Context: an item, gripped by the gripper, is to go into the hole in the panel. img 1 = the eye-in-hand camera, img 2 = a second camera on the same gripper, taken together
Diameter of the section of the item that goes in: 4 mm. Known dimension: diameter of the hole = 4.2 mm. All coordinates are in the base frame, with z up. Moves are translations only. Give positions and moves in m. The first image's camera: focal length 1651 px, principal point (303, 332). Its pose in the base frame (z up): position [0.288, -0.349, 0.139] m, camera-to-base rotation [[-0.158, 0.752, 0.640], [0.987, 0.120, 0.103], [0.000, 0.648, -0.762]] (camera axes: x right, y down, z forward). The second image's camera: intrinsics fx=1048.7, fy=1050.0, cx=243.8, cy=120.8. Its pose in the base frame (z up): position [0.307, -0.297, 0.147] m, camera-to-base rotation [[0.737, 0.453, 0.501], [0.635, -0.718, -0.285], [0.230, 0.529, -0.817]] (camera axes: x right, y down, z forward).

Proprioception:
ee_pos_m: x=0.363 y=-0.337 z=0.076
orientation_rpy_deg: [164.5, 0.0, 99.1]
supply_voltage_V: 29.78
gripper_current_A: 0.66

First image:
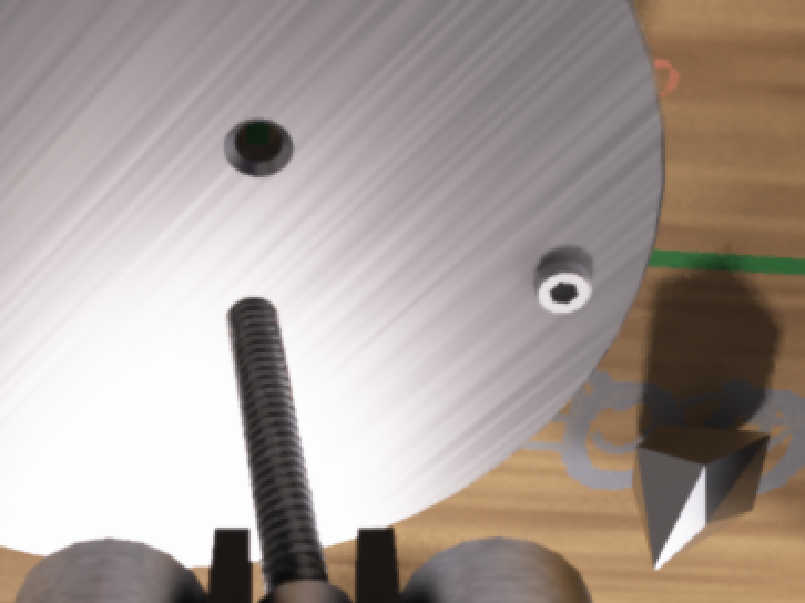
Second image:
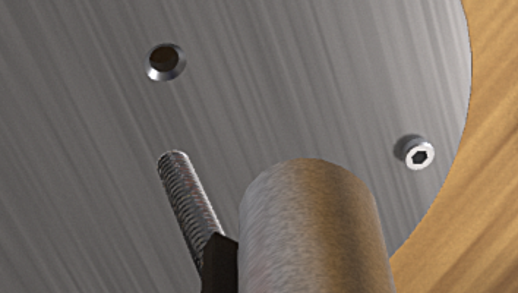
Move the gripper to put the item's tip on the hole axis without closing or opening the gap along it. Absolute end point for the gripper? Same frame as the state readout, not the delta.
x=0.368 y=-0.336 z=0.076
